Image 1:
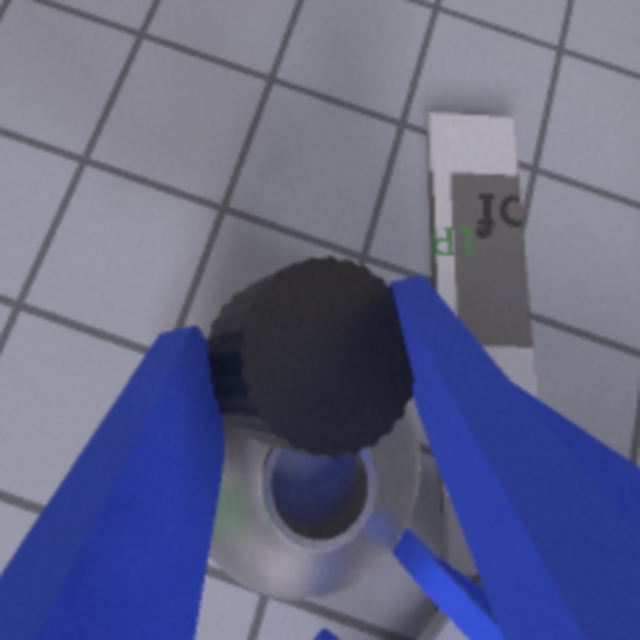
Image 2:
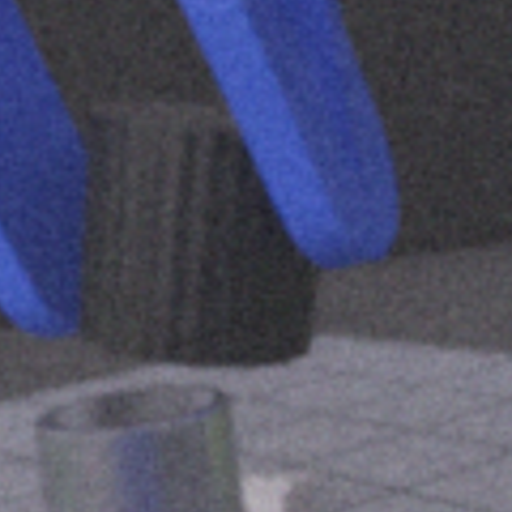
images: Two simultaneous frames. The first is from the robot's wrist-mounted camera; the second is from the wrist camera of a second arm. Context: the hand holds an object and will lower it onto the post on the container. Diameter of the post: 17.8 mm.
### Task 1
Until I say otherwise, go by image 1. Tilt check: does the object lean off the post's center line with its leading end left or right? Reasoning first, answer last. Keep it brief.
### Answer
Leading end at (279, 359)
20 mm back along its center line: (326, 352)
If it were straight, that would be at (290, 360)
The difference has a component of 36.3 px right
At about 7.85 px/mm, that's 36.3 / 7.85 = 4.6 mm
Its back end leans asin(4.6 / 20) = 13° that way, so its leading end points left
So: Left
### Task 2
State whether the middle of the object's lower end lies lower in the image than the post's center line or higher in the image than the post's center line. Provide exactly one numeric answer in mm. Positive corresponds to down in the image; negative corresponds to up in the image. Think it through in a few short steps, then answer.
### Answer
Leading end at (279, 359), post at (320, 484)
Gap along the axis ≈ 3.0 mm
Pushed straight on, it lands at (278, 358)
Its miss has a component of 125.6 px up in the image
Scale that way ≈ 7.16 px/mm
Offset = 125.6 / 7.16 = 17.5 mm
So: -17.5
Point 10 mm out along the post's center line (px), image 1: (329, 497)
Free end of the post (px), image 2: (130, 407)
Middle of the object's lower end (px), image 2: (194, 335)
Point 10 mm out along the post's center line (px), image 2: (114, 296)
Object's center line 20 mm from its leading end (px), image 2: (210, 138)
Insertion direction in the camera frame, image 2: [0.15, 0.96, 0.24]
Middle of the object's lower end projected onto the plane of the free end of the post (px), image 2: (198, 363)
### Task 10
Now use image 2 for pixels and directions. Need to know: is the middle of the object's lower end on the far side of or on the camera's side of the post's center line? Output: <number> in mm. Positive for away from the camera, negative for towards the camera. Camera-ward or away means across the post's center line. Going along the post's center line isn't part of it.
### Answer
+17.3
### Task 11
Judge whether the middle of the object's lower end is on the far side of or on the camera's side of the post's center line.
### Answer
Far side
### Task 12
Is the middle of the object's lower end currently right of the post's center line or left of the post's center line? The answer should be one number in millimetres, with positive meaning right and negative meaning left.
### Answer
+6.9
